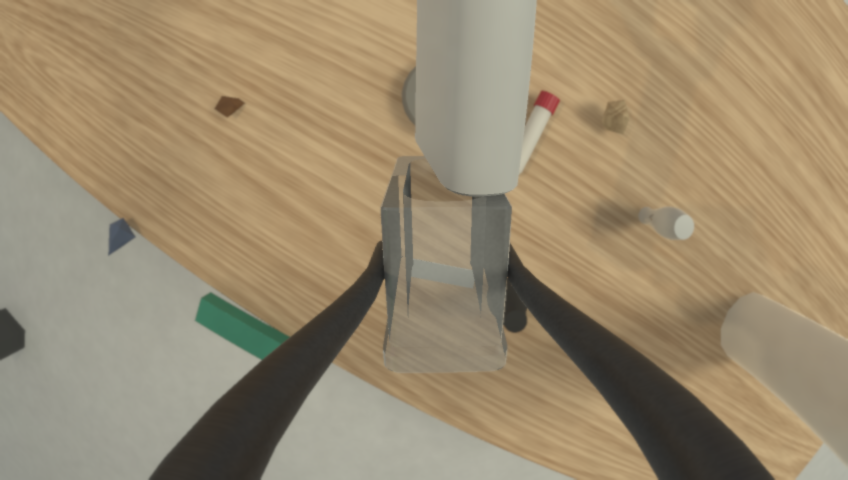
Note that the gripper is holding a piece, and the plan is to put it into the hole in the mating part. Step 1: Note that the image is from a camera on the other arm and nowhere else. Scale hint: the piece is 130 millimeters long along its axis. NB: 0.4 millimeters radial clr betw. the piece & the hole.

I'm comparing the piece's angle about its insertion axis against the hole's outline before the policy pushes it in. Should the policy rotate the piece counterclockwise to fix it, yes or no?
No.

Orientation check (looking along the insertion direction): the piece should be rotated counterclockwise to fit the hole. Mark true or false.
False

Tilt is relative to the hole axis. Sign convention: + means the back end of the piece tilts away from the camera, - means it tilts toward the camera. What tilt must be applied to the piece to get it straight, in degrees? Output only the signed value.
+9.8

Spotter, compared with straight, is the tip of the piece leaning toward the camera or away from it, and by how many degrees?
Away from the camera, 9.8°

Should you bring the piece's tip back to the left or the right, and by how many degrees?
The right, 2.7°

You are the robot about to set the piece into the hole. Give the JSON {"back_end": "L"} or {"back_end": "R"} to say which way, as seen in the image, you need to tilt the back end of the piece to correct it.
{"back_end": "L"}

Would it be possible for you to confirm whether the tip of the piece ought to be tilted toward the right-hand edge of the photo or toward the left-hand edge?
It ought to be tilted toward the right-hand edge.

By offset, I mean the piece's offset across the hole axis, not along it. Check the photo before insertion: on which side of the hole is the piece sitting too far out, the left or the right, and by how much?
The right, 4 mm
